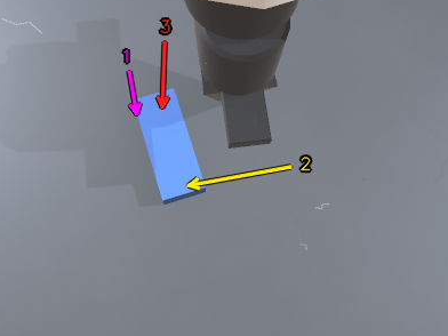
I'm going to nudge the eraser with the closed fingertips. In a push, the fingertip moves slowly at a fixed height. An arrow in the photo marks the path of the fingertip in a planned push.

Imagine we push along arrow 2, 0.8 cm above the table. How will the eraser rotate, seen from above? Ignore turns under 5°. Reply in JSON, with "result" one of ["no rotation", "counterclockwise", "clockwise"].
{"result": "clockwise"}
